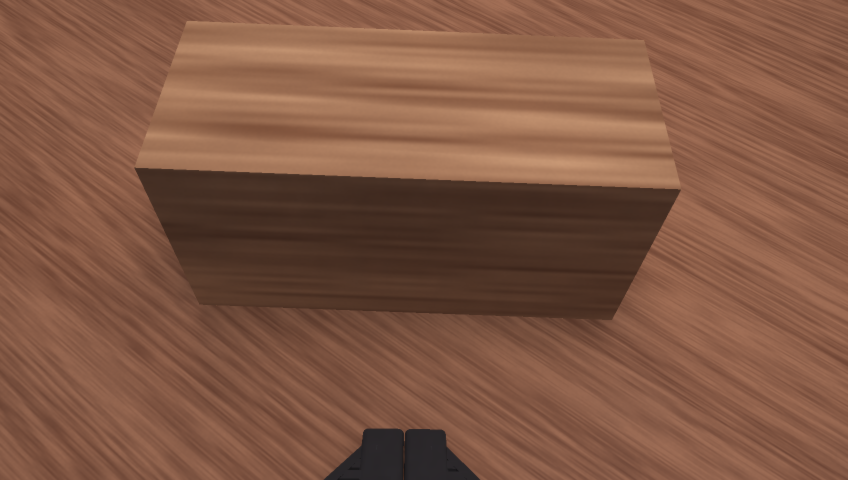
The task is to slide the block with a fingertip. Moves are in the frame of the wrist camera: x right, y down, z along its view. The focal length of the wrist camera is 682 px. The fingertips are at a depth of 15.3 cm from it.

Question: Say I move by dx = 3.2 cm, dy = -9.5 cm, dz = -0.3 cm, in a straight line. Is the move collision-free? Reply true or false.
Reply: false

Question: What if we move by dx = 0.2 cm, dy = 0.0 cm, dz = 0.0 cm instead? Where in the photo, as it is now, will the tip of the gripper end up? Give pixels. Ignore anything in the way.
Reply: (414, 453)

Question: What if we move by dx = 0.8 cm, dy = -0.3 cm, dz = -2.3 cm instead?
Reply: (443, 475)

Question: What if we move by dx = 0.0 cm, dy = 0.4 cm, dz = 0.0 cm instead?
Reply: (404, 473)
